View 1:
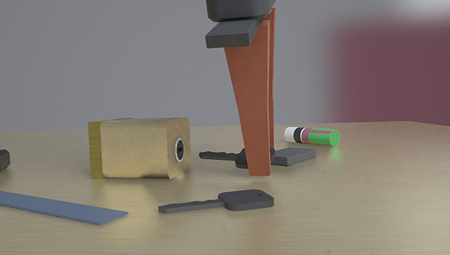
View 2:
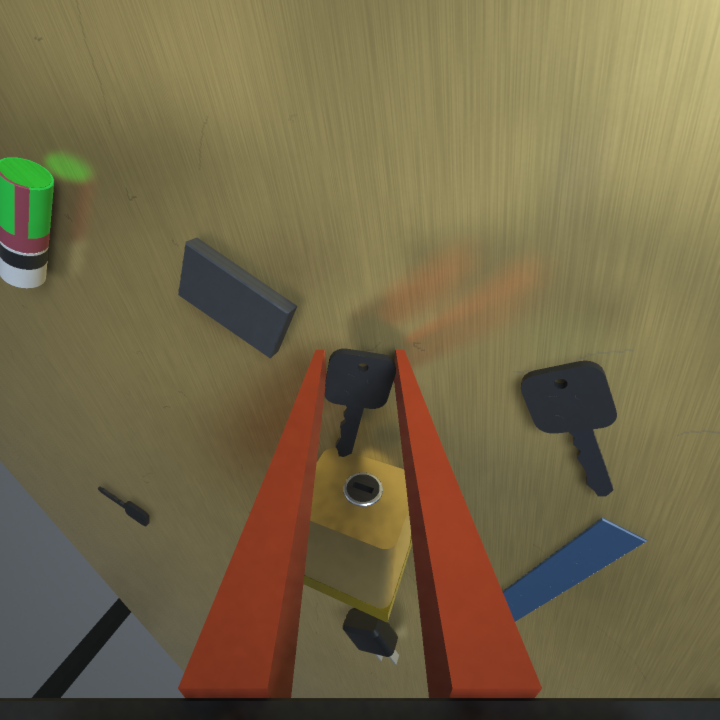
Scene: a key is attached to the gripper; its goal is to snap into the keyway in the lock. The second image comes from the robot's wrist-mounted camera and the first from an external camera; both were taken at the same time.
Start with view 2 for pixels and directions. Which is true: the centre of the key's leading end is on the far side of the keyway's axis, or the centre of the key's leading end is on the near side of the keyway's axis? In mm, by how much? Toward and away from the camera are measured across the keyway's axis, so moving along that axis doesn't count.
far side, 10 mm
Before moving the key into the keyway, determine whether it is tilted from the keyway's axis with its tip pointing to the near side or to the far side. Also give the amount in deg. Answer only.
far side, 4°
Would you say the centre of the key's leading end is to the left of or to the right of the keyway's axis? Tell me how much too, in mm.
left, 9 mm
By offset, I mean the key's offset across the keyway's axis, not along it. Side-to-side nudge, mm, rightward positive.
9 mm
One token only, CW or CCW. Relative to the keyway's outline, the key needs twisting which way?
CW
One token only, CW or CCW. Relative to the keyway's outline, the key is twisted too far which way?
CCW
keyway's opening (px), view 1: (180, 149)
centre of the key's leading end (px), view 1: (199, 154)
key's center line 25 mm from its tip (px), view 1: (230, 156)
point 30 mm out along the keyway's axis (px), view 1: (220, 150)
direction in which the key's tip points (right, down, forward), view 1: [-0.91, -0.02, 0.41]
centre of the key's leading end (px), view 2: (341, 454)
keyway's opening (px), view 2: (363, 487)
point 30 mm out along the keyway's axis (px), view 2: (363, 438)
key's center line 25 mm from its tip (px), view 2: (350, 415)
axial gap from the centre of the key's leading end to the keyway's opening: 11 mm
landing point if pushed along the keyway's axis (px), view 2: (341, 470)
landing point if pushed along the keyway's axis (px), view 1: (186, 154)
